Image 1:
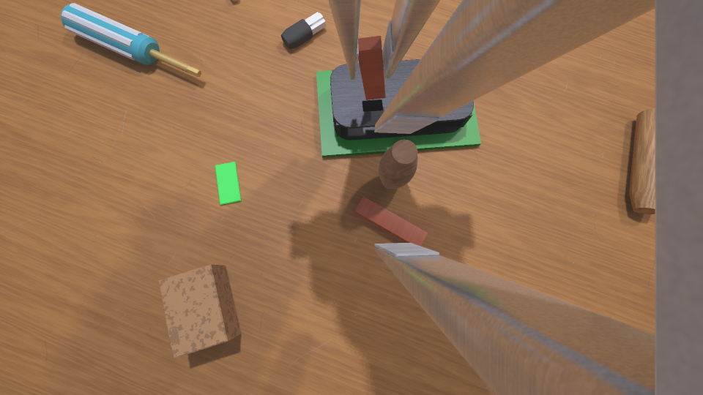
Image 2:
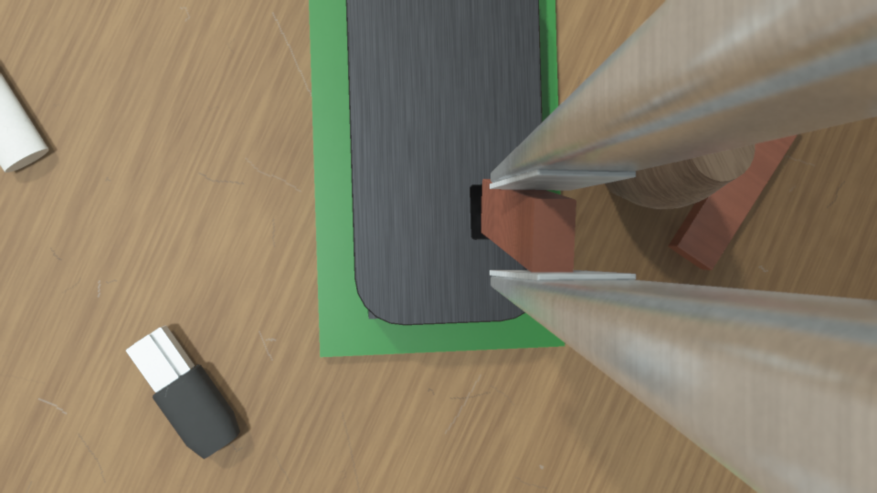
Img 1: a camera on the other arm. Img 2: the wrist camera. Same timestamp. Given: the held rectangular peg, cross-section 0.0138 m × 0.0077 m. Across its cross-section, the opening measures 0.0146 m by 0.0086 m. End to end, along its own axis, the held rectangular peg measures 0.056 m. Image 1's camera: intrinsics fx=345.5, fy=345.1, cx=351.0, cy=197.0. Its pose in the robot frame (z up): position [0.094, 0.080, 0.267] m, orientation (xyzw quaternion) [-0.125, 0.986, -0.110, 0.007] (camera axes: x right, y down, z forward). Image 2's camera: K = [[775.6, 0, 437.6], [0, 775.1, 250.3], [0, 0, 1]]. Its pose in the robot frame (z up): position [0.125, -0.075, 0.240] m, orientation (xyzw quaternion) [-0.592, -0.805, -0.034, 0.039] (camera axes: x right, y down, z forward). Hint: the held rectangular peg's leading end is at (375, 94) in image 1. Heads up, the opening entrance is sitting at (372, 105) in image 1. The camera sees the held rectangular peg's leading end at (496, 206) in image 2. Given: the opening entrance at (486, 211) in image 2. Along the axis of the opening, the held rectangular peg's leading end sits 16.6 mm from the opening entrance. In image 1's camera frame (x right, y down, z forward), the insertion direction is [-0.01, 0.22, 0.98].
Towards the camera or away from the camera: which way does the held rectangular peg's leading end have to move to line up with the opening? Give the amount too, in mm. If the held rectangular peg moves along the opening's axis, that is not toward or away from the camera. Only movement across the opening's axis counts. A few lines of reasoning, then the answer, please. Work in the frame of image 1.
Leading end at (375, 94), opening at (372, 105)
Gap along the axis ≈ 16.6 mm
Pushed straight in, it lands at (373, 105)
Its miss has a component of 0.4 px away from the camera
Scale that way ≈ 1.23 px/mm
Offset = 0.4 / 1.23 = 0.3 mm
=> 0.3 mm towards
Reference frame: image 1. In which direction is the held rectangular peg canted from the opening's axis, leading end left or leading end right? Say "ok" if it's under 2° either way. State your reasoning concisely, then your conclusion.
Leading end at (375, 94)
50 mm back along its center line: (369, 50)
If it were straight, that would be at (382, 48)
The difference has a component of 12.7 px left
At about 1.79 px/mm, that's 12.7 / 1.79 = 7.1 mm
Its back end leans asin(7.1 / 50) = 8° that way, so its leading end points right
=> right
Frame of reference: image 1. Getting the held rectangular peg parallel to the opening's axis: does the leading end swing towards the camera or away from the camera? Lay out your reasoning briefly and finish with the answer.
If it were straight, the held rectangular peg would be seen about 30° from end-on
It's seen about 28° from end-on
Its back end leans 30 - 28 = 2° towards the camera, so its leading end points away from the camera
=> towards
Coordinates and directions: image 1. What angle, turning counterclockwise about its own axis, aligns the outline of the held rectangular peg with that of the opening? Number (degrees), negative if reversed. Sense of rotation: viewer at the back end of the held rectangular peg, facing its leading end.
2
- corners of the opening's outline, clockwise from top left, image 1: (362, 101), (381, 99), (382, 110), (363, 111)
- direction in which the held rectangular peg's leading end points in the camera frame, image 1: [0.13, 0.20, 0.97]
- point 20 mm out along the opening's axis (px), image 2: (500, 208)
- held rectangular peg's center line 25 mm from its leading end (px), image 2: (517, 217)
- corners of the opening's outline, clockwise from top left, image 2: (470, 185), (501, 184), (502, 238), (471, 239)
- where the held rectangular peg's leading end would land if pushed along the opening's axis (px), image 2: (486, 209)
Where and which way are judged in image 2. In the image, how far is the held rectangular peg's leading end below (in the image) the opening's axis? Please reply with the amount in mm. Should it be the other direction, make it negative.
-0.7
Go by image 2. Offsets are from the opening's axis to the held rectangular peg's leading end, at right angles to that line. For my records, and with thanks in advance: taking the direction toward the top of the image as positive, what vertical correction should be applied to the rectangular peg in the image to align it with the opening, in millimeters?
-0.7 mm
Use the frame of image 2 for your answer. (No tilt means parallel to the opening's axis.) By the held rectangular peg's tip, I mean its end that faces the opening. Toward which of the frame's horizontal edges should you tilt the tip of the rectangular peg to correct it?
Toward the bottom edge
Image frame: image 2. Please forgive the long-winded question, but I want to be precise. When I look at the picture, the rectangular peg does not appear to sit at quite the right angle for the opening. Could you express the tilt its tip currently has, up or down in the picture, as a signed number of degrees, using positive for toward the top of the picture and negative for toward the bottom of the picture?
+8°
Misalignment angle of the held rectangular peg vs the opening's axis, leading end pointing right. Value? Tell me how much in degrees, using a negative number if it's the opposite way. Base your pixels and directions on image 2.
0
